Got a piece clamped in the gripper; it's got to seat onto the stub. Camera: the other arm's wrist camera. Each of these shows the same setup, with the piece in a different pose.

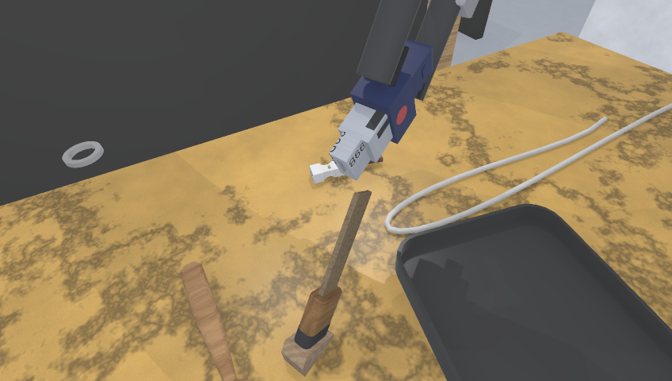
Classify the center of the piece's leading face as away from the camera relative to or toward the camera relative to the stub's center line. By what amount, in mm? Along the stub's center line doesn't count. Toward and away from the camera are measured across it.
Away, 4.7 mm
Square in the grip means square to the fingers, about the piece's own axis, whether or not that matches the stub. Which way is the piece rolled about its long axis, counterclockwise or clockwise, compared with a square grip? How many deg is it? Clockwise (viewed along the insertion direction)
Clockwise, 1 deg
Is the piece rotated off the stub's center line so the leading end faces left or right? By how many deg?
Left, 13 deg

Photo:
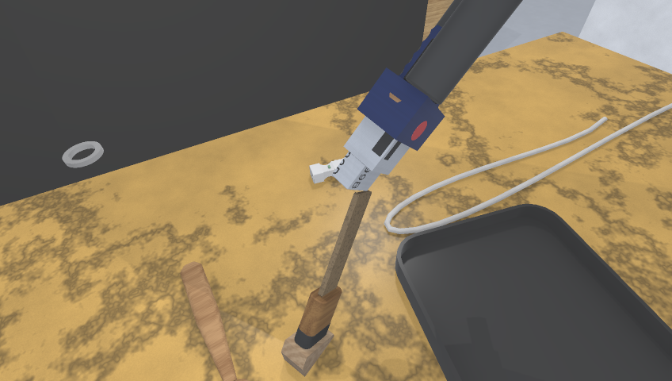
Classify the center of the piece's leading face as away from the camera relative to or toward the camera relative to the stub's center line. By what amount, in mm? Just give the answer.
Toward, 4.4 mm
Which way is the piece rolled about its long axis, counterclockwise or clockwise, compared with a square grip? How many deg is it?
Clockwise, 30 deg
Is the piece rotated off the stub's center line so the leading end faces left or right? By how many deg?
Left, 17 deg

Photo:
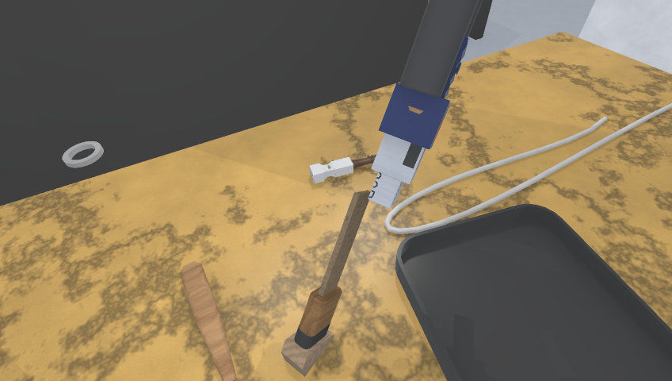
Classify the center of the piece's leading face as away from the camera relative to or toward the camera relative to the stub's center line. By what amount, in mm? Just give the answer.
Toward, 4.1 mm
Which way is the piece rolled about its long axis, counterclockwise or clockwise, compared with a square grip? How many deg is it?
0 deg
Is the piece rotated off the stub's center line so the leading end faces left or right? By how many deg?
Left, 1 deg

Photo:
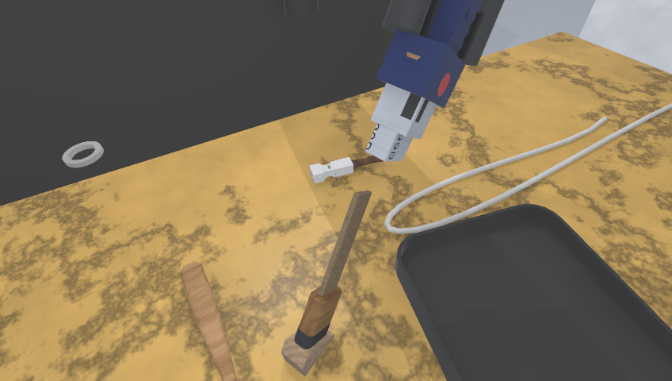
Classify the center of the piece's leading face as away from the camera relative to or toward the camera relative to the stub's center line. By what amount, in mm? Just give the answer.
Toward, 2.2 mm
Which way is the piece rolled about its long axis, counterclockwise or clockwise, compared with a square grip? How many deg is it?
Counterclockwise, 29 deg
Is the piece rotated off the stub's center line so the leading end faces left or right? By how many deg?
Left, 4 deg

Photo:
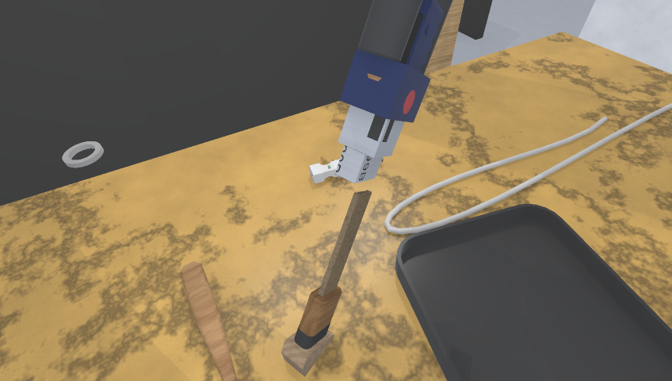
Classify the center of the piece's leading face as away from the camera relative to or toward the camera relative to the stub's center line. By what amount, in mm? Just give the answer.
Toward, 9.3 mm
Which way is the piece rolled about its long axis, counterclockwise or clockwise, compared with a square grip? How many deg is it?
0 deg
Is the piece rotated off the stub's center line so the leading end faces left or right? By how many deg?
0 deg
